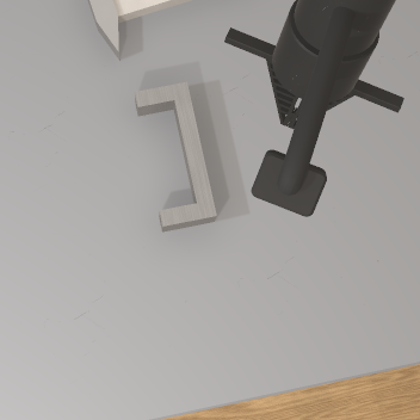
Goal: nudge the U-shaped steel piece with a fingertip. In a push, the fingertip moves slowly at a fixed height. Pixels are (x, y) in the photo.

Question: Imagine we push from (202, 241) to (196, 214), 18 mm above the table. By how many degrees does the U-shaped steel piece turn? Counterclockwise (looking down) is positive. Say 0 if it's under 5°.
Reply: 0

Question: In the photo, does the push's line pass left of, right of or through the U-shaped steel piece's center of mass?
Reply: Through it

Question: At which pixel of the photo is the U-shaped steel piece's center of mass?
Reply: (183, 155)

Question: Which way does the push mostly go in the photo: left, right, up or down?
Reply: up
